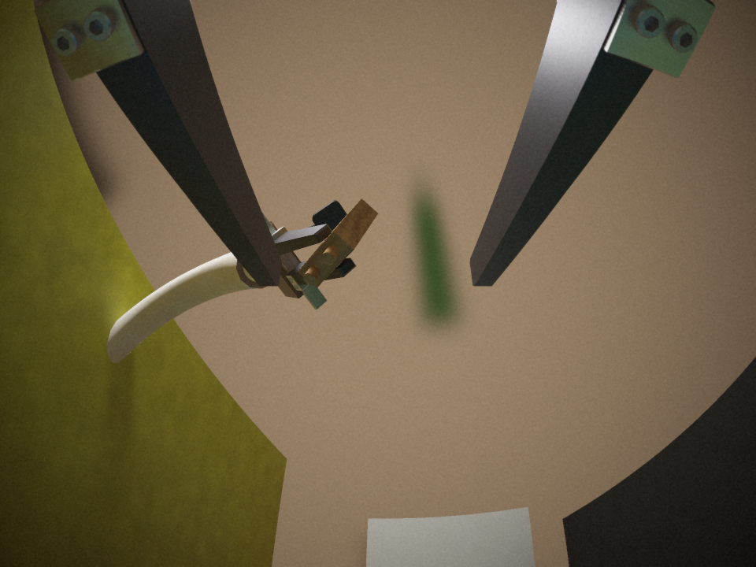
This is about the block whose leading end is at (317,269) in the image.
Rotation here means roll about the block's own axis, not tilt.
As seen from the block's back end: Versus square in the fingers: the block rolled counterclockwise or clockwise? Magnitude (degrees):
16 degrees clockwise
